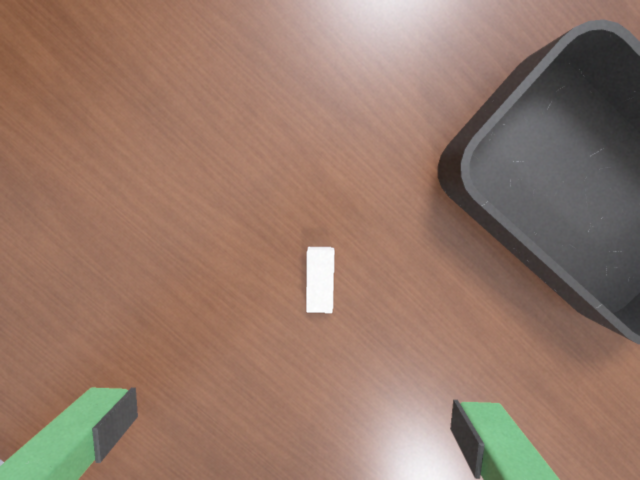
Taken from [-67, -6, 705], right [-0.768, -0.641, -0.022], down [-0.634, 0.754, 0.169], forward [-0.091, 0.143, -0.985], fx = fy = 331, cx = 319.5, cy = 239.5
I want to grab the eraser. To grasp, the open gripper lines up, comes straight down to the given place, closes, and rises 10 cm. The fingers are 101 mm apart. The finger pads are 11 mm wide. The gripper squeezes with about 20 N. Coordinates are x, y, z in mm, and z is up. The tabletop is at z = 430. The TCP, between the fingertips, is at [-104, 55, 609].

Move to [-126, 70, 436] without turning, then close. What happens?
It's held firmly, and lifts cleanly.
